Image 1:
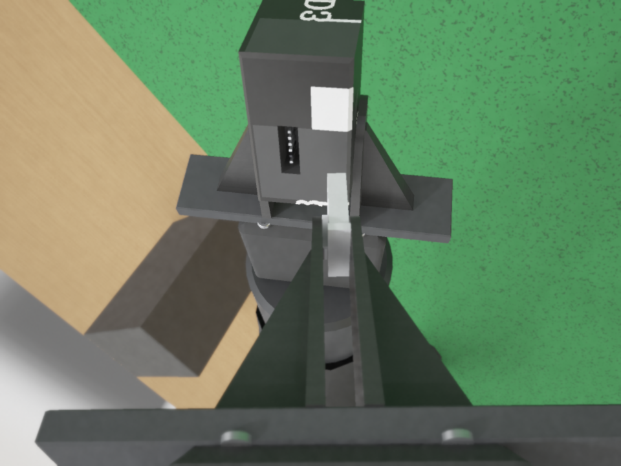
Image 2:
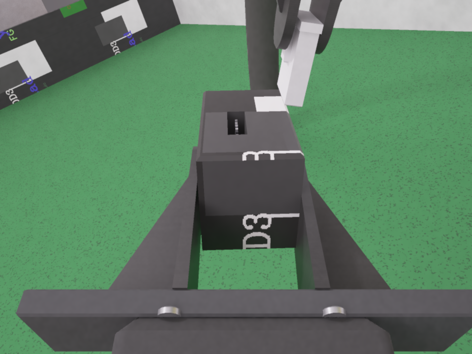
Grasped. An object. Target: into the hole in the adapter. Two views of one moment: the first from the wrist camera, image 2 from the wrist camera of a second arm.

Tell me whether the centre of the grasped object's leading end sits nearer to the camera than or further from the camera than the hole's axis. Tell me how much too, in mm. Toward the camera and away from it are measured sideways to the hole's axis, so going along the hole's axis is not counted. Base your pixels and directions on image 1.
further, 3 mm
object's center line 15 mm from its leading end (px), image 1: [338, 238]

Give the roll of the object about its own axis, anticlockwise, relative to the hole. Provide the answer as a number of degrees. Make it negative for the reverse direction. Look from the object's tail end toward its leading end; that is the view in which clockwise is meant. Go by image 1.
0.0
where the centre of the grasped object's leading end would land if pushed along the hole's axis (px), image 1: [340, 170]

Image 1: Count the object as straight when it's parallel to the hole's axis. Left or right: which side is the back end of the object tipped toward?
Right

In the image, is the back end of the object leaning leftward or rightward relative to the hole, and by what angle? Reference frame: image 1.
Rightward, 8.3°
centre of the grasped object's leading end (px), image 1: [336, 194]

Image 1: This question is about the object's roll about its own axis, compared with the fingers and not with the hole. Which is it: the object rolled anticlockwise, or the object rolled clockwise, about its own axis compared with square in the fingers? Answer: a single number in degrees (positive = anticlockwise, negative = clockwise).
0.0
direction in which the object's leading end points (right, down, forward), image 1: [0.00, -0.73, 0.68]
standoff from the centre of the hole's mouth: 10 mm
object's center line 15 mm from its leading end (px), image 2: [301, 37]
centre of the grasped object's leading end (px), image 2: [288, 95]
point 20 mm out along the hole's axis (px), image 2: [235, 51]
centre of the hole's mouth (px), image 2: [236, 122]
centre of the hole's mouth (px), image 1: [289, 151]

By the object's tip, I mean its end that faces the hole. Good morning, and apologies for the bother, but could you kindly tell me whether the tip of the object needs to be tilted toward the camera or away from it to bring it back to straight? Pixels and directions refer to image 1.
Toward
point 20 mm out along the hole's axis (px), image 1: [274, 203]
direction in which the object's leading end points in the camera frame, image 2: [-0.14, 0.85, 0.52]
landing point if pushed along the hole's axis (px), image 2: [286, 129]

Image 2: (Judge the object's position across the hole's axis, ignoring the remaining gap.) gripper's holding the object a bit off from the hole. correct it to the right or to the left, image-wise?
to the left
